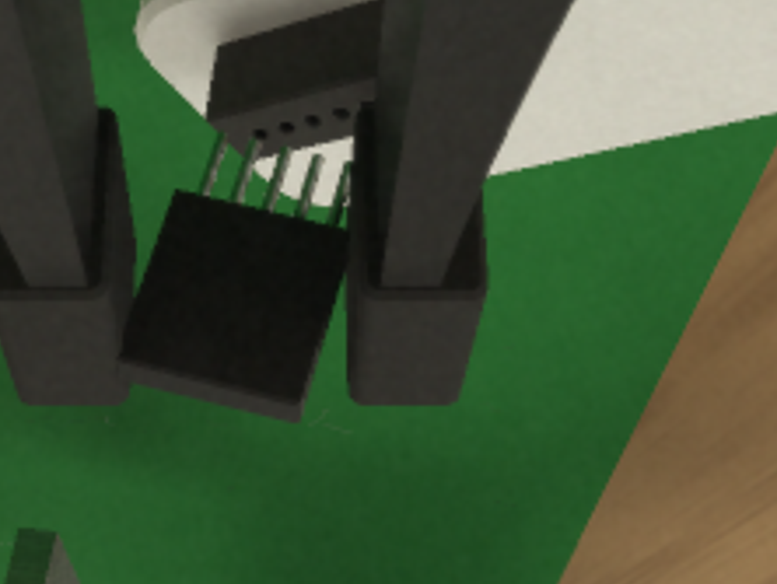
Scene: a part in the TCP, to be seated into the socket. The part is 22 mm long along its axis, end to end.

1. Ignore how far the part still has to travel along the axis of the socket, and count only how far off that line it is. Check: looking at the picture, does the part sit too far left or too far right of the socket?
Too far left
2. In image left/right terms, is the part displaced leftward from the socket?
Yes
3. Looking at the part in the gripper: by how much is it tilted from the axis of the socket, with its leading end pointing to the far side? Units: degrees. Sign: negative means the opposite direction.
0
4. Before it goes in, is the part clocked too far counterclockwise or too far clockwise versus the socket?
clockwise
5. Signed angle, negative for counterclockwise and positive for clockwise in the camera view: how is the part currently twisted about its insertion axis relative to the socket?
31°
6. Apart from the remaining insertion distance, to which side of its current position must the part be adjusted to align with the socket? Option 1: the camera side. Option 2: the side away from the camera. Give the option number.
2
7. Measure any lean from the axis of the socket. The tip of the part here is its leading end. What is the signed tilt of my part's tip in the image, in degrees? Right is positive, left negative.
9°
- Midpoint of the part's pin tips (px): (286, 149)
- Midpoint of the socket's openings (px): (312, 121)
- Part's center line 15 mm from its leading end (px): (232, 313)
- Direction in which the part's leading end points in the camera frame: [0.27, -0.87, 0.42]
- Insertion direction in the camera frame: [0.12, -0.90, 0.43]
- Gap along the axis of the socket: 4.9 mm
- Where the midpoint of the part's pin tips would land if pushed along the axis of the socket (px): (294, 98)
